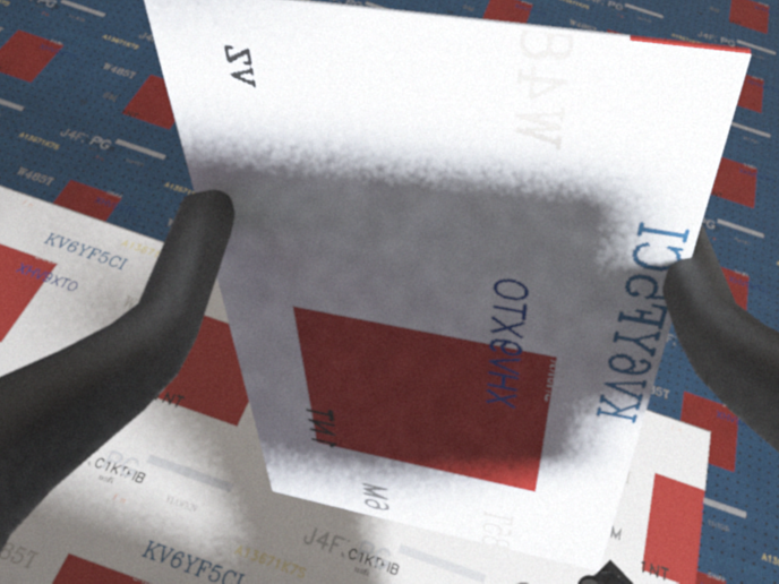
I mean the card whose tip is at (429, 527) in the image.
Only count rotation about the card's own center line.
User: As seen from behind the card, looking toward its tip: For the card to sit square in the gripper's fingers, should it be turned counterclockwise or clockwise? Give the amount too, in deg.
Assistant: 14.6° counterclockwise
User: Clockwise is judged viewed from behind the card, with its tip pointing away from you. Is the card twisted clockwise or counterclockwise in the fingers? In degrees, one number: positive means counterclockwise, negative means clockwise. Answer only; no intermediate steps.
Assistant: -14.6
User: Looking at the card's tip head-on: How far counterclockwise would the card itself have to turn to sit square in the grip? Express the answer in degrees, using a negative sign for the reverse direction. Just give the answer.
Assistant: -14.6
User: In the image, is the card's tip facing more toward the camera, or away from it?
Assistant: Away
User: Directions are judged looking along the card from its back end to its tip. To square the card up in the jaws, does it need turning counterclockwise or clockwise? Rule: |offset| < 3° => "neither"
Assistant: Counterclockwise
